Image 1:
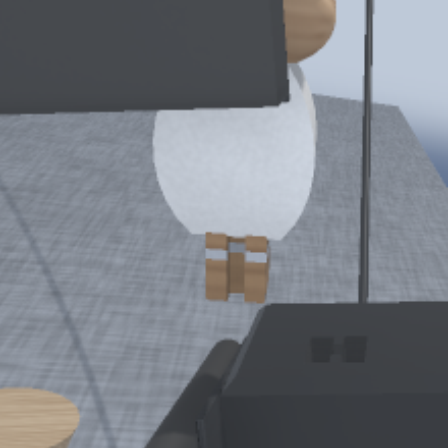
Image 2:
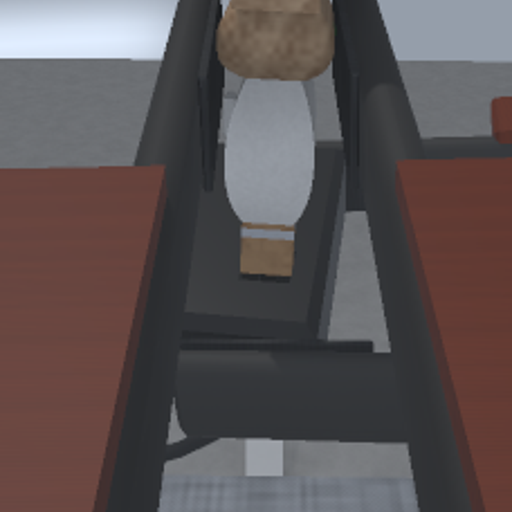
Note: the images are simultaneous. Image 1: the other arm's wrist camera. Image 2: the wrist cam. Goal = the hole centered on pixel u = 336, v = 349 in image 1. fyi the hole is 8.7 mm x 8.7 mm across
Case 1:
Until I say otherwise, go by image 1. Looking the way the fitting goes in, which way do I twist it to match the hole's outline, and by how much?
Clockwise, 5°
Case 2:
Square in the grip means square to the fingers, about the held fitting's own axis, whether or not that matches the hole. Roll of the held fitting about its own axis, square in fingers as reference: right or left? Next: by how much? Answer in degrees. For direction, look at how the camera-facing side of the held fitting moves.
4 deg left
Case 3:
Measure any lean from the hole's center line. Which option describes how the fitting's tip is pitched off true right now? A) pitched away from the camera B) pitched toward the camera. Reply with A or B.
A
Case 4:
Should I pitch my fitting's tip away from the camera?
No.
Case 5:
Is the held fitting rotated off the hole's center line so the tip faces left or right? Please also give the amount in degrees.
7 deg left
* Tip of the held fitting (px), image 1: [238, 289]
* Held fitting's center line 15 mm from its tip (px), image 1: [239, 186]
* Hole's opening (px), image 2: [267, 264]
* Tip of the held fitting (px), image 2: [267, 261]
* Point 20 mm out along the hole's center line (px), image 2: [264, 164]
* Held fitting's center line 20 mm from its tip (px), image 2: [273, 141]
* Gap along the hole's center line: 10.6 mm
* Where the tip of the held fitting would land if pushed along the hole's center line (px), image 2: [269, 317]
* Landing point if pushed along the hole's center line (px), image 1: [246, 357]
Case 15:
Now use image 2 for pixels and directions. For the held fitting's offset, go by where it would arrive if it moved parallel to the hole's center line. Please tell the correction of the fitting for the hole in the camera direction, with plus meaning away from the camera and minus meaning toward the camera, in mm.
+13.1 mm
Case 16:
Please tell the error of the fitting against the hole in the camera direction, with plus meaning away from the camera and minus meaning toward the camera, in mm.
-13.1 mm
